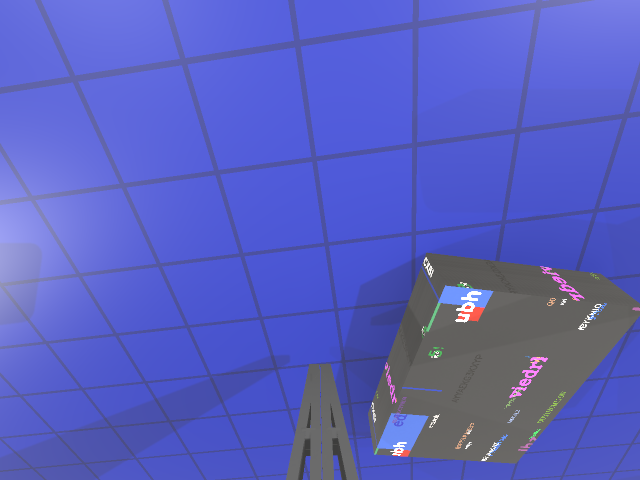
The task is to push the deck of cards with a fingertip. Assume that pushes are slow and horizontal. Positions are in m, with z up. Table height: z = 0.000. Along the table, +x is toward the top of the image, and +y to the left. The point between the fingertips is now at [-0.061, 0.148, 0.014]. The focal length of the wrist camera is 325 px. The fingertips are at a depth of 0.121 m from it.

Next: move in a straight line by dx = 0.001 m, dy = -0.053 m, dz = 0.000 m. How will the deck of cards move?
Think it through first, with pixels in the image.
The push goes from [319, 367] to [462, 364].
In the image, it goes mostly right.
The center of mass is at [477, 372]. Projected to the push's height, it's at [481, 381].
The push's line passes above the center of mass.
Pushing right, above the center of mass, turns it clockwise.
Answer: It slides, and turns clockwise by about 10° (seen from above).

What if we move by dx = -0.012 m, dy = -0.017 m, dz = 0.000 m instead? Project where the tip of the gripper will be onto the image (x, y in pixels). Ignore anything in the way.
[362, 387]
